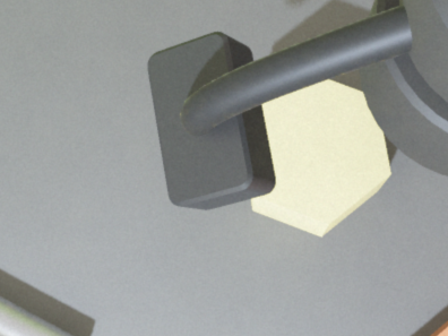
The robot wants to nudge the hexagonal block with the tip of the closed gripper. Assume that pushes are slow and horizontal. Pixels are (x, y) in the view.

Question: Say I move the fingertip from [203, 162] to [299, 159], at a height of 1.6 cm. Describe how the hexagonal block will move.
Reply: It slides along with almost no turn.
